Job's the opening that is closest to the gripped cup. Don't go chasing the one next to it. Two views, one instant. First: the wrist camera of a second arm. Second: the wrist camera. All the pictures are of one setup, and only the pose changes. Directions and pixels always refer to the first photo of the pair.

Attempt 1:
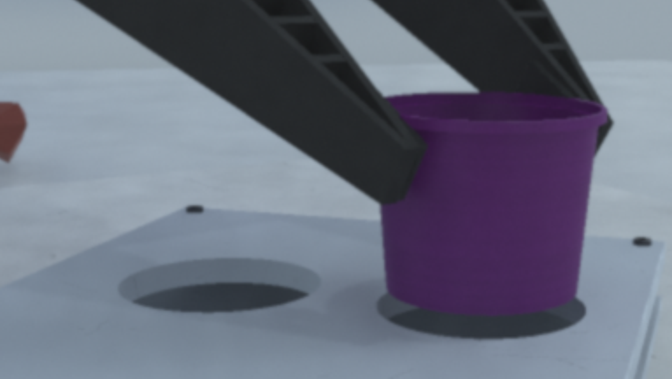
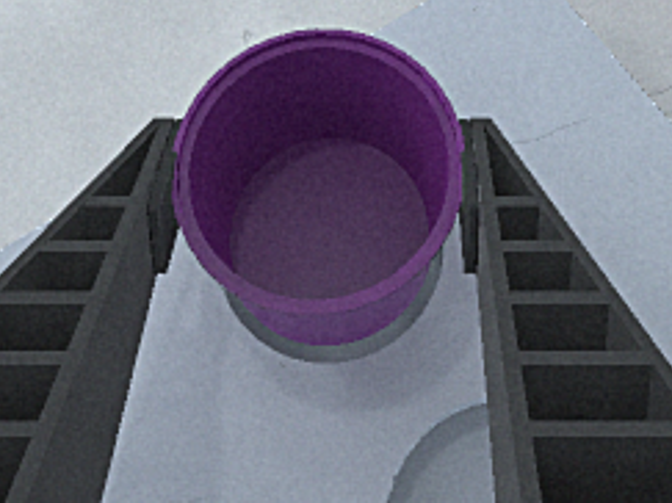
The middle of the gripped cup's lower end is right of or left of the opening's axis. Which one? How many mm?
0.0 mm
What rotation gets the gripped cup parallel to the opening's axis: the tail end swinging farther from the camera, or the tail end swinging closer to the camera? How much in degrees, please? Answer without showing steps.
0.0 degrees

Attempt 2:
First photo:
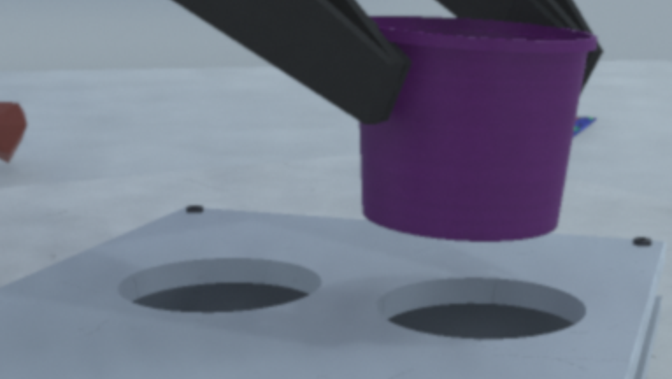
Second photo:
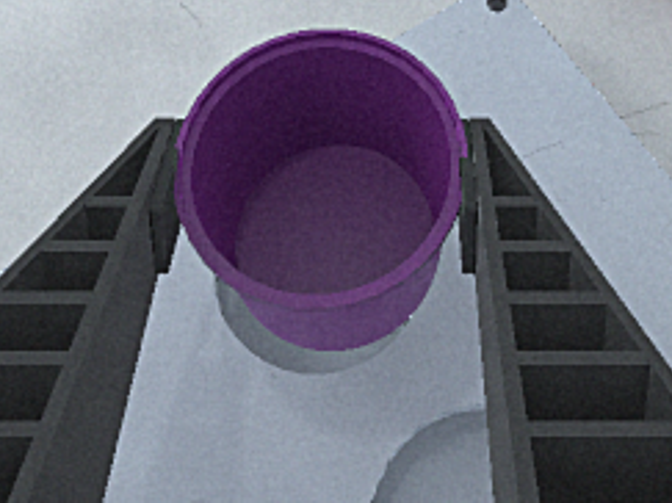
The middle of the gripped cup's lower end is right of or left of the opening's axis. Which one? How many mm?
4.5 mm left
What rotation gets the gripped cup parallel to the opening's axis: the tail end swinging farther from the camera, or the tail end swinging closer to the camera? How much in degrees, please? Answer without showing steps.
0.9 degrees farther

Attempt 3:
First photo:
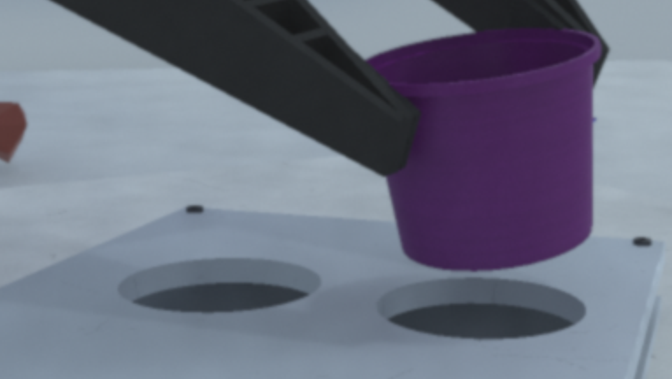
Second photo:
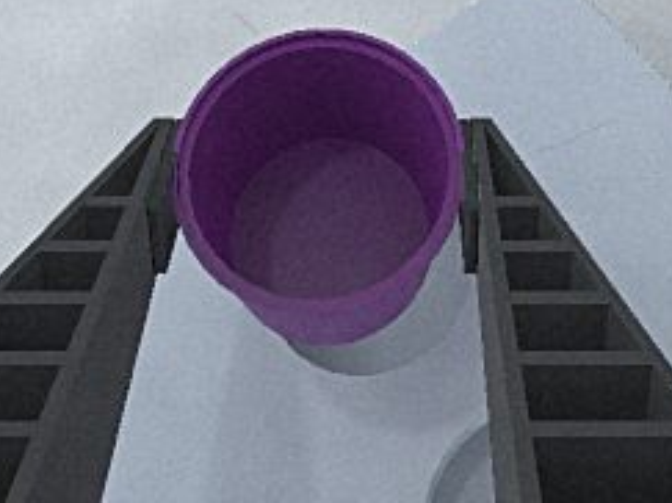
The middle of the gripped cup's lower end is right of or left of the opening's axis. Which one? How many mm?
2.7 mm right
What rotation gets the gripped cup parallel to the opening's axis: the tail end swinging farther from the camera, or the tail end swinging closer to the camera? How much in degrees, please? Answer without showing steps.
6.9 degrees farther
